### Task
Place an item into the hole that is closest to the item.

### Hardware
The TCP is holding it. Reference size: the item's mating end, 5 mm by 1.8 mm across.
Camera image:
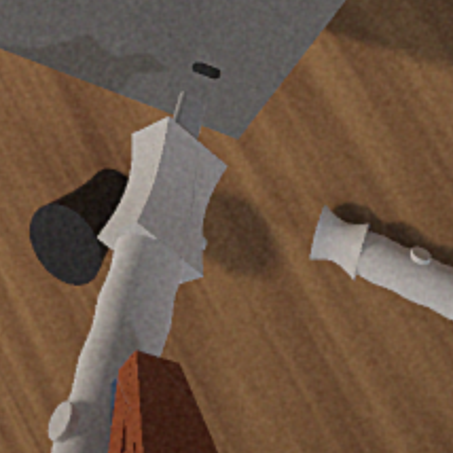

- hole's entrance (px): x=206, y=70
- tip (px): x=193, y=100
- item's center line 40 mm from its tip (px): x=121, y=359
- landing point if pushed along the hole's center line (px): x=188, y=62
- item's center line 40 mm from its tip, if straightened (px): x=226, y=350
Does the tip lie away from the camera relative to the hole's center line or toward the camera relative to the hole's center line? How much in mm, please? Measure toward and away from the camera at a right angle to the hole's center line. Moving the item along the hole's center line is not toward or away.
toward, 2 mm
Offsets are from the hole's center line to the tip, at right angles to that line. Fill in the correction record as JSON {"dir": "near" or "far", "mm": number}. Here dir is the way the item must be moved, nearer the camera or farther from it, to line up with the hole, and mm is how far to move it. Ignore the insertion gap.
{"dir": "far", "mm": 2}
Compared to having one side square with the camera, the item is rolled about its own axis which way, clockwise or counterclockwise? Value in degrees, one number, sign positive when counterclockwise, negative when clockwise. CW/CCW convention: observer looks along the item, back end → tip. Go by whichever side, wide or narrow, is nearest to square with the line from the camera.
-34
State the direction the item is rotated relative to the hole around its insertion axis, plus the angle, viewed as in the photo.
clockwise, 15°
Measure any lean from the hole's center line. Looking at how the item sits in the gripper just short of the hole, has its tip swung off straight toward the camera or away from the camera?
Its tip has swung 5° toward the camera.
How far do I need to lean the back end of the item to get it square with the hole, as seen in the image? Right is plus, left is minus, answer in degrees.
18°
